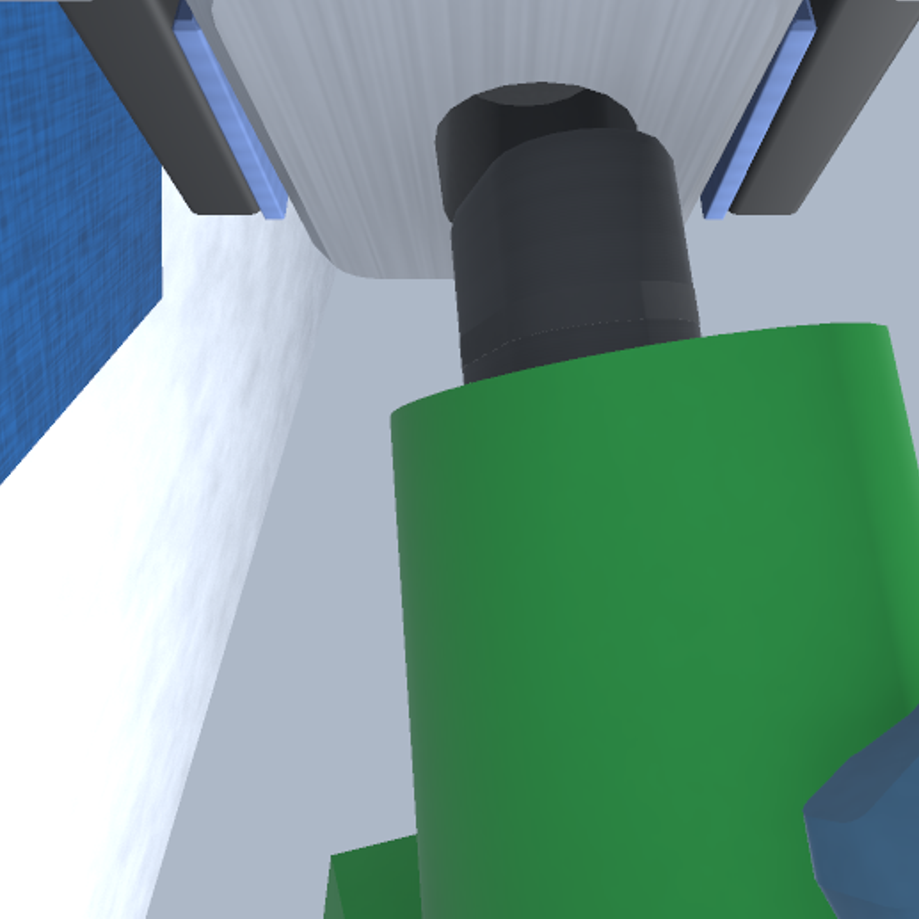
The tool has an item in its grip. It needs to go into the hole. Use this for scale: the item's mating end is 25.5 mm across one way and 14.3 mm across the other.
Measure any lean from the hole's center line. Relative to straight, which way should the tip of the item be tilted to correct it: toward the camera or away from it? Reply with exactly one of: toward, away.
away

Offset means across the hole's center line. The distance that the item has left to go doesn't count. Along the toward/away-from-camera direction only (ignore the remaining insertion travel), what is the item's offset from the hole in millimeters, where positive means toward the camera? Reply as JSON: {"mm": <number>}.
{"mm": 1.6}

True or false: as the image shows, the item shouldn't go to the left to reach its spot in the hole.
False

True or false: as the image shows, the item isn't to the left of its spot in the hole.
True

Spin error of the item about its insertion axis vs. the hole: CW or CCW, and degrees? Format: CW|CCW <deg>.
CW 17

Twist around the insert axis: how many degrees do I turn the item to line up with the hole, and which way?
17°, counterclockwise

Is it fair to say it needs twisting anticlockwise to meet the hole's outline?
Yes

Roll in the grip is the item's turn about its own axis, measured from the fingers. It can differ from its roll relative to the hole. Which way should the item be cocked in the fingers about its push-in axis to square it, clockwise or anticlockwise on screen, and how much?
clockwise, 2°

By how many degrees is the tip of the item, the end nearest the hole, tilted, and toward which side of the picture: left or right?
5° to the left

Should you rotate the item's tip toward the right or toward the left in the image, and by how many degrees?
Toward the right, 5°
